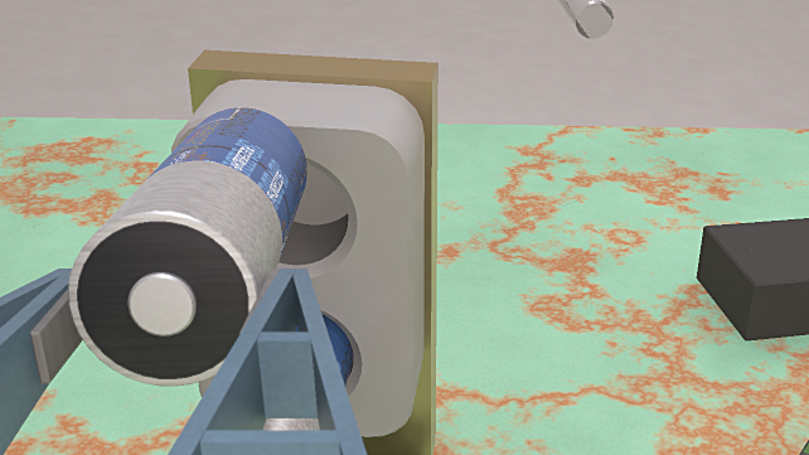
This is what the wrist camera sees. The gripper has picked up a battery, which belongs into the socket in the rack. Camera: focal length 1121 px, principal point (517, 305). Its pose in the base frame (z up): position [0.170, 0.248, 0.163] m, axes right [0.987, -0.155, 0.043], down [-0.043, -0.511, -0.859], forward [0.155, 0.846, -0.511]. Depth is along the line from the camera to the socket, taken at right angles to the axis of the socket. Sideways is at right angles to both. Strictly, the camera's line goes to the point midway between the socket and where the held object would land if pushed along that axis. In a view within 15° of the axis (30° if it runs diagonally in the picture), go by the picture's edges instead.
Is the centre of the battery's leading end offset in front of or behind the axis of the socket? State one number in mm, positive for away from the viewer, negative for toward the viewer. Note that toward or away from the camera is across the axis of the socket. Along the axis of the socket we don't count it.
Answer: -8

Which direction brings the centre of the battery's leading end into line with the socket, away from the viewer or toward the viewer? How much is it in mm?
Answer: Away, 8 mm

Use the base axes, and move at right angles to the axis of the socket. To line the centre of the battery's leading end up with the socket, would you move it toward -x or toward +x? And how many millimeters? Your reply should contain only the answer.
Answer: +x, 5 mm

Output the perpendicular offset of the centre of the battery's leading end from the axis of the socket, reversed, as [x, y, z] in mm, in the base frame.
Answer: [5.3, -1.0, -11.7]

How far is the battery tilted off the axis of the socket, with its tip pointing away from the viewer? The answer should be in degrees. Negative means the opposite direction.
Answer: 14

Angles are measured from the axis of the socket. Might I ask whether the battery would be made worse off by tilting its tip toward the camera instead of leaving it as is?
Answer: No

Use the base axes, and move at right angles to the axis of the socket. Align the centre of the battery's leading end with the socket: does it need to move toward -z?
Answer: Yes

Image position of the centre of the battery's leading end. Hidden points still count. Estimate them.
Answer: (245, 168)

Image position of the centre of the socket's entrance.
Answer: (287, 218)

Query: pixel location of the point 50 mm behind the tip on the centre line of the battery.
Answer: (194, 251)

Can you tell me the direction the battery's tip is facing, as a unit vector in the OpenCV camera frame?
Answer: [-0.10, -0.33, 0.94]

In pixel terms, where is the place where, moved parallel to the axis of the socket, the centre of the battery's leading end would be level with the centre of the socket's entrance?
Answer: (252, 156)

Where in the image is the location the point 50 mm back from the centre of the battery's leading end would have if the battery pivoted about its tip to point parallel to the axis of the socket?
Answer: (151, 320)
